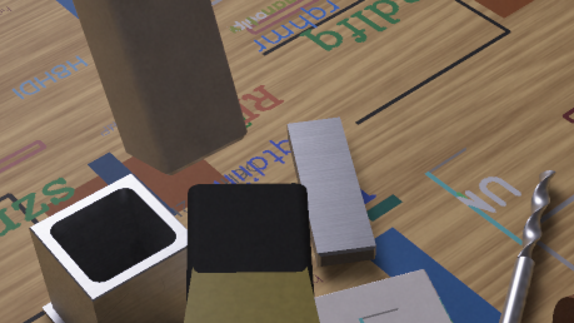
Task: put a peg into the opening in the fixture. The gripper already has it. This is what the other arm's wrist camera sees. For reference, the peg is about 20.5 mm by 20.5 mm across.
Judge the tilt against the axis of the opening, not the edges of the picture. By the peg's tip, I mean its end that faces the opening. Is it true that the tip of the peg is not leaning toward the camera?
No
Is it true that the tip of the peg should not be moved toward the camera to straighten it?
Yes
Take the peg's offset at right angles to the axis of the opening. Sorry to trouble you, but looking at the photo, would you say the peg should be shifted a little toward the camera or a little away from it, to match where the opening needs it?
away
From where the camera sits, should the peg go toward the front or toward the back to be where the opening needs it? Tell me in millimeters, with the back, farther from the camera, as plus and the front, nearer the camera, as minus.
+6.4 mm
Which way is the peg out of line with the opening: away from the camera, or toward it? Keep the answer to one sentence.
It is out of line toward the camera.
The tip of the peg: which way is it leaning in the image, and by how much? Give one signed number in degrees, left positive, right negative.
-9°
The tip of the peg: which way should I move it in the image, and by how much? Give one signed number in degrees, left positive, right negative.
9°
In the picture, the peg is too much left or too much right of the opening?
Too much right
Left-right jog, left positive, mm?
19.4 mm
